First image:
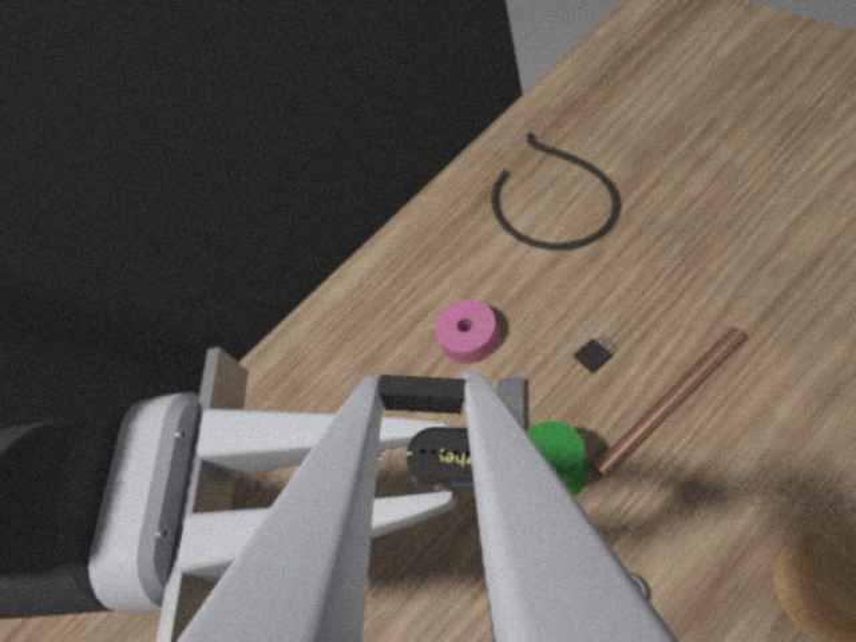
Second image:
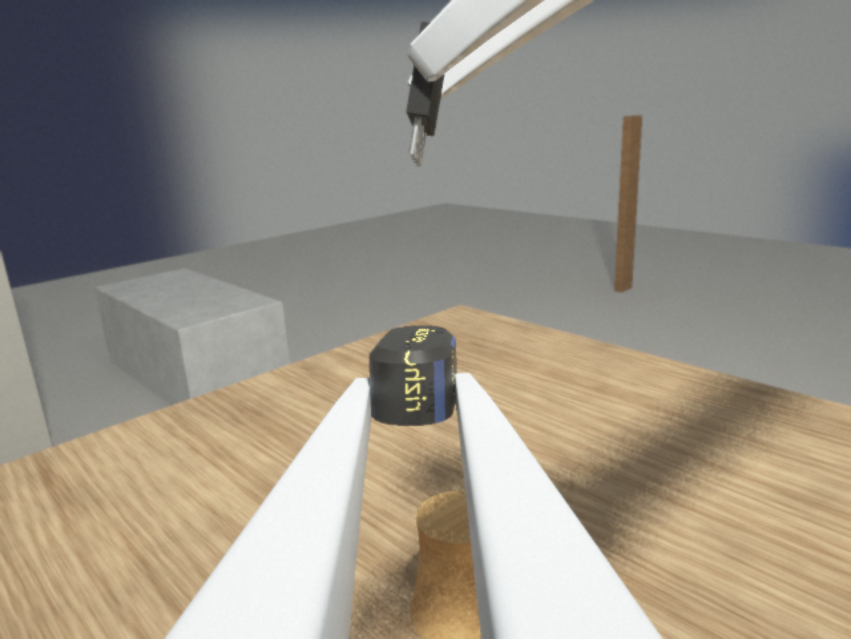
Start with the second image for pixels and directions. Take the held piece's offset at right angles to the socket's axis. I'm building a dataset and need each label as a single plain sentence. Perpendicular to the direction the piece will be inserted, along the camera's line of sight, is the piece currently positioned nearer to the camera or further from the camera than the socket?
It is positioned nearer to the camera.
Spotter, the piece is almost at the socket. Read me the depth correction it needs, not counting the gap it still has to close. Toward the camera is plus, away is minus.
-1.6 mm
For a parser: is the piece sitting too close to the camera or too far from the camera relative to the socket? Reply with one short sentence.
It is too close to the camera.
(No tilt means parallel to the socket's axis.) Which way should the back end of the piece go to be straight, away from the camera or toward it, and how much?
Toward the camera, 6 degrees.
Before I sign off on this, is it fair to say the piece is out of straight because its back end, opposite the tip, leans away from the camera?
Yes
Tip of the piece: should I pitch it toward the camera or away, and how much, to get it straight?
Away, 6°
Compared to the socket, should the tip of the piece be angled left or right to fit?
Right.
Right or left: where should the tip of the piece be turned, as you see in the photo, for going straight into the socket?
right
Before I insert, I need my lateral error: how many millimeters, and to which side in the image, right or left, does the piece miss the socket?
2.0 mm, right
